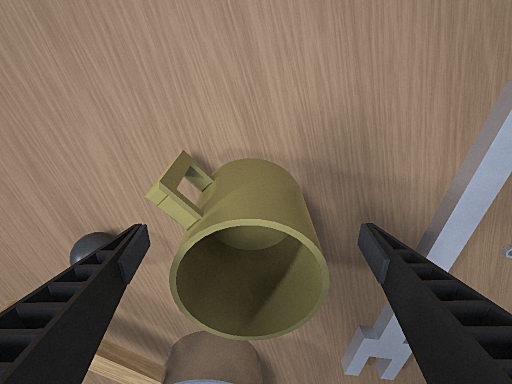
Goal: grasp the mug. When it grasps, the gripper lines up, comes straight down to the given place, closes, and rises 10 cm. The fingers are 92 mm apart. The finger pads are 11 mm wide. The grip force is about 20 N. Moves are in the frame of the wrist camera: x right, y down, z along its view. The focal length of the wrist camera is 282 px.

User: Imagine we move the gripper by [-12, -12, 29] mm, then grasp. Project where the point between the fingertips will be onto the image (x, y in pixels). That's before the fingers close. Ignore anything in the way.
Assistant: [231, 204]

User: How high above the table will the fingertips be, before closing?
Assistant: 62 mm

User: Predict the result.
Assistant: It's held firmly, and lifts cleanly.

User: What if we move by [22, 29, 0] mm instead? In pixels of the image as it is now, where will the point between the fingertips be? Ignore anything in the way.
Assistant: [303, 300]

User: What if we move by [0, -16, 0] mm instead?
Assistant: [254, 197]

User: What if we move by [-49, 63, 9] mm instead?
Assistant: [149, 365]

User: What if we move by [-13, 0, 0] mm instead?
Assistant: [223, 234]

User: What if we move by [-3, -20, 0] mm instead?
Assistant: [248, 189]

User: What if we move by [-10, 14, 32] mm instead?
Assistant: [237, 250]

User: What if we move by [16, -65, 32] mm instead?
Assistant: [283, 107]

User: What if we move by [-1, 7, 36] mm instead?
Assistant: [252, 236]
